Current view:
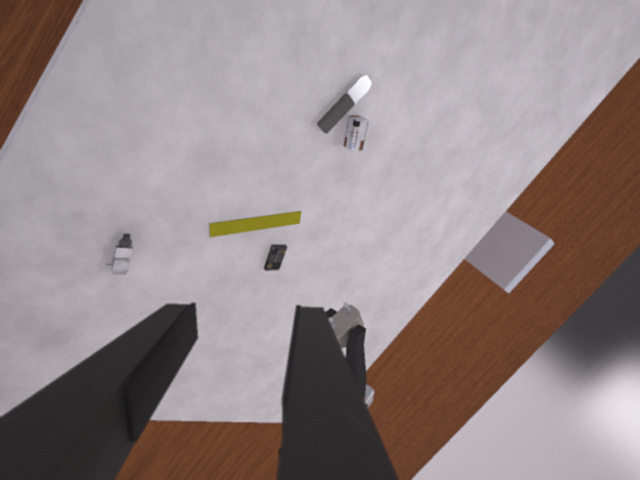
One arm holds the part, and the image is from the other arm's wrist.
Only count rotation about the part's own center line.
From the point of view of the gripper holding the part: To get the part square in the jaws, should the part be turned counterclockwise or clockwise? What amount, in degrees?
Clockwise, 10°
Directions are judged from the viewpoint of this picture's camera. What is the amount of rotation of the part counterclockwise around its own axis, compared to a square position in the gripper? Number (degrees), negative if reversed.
-10
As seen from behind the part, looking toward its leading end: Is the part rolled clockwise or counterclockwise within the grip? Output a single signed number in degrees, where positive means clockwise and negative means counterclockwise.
-10
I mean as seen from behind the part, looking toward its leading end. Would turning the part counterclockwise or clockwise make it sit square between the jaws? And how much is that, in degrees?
Clockwise, 10°
